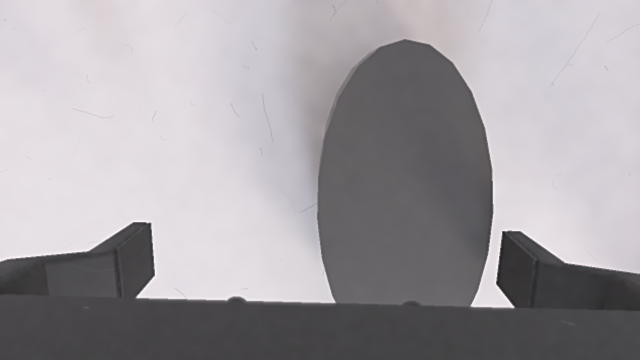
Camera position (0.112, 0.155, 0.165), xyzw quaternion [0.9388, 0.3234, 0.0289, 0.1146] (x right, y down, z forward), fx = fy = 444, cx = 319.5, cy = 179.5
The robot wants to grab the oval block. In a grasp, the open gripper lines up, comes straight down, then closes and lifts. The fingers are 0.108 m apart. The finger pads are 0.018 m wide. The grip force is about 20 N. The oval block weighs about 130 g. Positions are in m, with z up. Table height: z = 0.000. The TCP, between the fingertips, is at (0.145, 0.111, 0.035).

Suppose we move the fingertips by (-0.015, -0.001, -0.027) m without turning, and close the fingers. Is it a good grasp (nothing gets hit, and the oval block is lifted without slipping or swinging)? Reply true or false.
false
